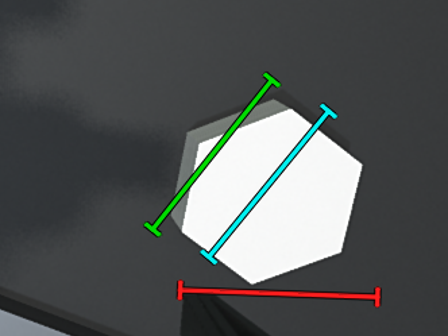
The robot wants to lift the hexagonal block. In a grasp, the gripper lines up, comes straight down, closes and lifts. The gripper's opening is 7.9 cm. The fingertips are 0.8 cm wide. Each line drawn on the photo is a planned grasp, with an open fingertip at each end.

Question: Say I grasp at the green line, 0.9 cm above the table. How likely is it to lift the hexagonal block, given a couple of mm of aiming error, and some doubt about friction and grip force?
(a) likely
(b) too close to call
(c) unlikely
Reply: c
